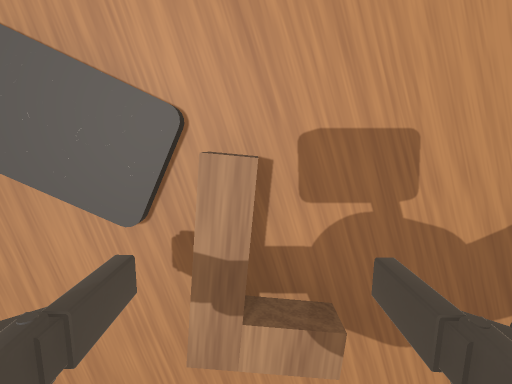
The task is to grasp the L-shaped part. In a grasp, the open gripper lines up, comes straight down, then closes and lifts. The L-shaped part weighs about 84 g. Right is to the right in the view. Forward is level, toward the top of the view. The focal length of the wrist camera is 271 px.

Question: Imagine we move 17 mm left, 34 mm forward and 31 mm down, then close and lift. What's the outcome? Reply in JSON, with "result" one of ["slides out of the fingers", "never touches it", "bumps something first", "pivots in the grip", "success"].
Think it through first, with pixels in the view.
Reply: Open fingertips: (126, 186) and (320, 188)
Their height above the table: 18 mm
Way in: clear.
The fingers overlap it by 11 mm from their tips.
Width at the pads: 28 mm
Once gripped, the pads press on it head-on.
Weight: about 84 g
Center of mass: (245, 283), 56 mm horizontally from the middle of where it's gripped
The pads can hold that.
Answer: {"result": "success"}

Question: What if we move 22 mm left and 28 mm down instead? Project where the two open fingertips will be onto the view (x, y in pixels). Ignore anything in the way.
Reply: (118, 250) and (309, 252)

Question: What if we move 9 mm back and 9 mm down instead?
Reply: (146, 282) and (362, 284)

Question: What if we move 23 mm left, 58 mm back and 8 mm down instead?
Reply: (105, 375) and (311, 377)

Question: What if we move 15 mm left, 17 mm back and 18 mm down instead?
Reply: (124, 289) and (325, 291)
